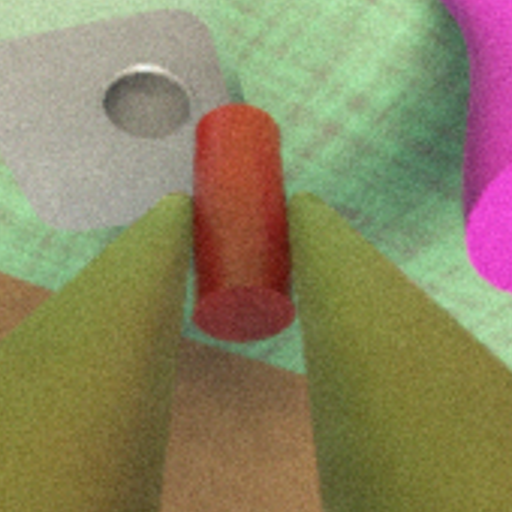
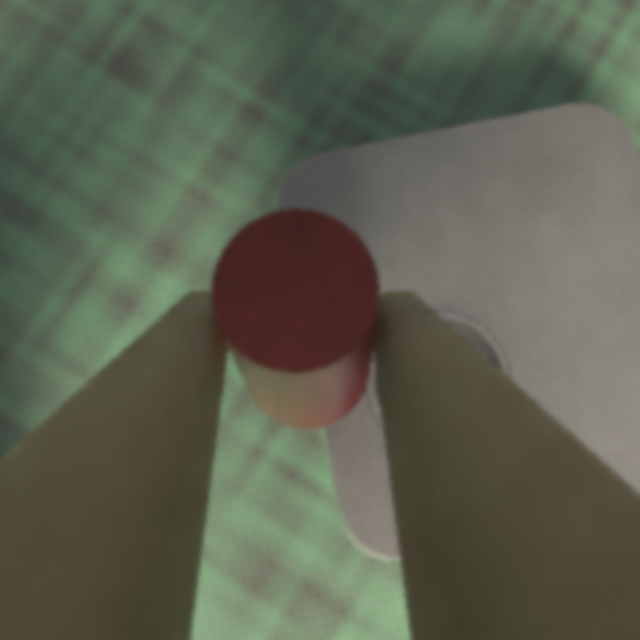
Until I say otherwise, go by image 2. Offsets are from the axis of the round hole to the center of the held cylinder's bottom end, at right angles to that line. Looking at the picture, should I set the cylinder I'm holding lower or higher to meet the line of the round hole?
lower
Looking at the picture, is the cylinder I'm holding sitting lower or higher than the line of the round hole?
higher
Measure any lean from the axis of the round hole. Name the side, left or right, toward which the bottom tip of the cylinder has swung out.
right
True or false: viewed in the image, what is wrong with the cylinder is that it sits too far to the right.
False
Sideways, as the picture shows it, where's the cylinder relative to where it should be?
Too far left
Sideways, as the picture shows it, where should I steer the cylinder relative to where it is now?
Further right
